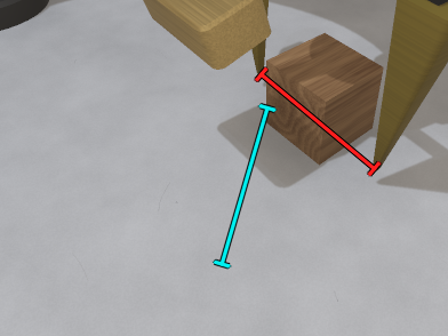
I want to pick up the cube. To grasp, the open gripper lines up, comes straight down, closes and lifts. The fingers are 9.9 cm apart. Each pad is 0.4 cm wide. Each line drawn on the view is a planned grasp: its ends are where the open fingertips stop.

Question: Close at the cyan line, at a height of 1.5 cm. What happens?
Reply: A finger hits the cube on the way in.
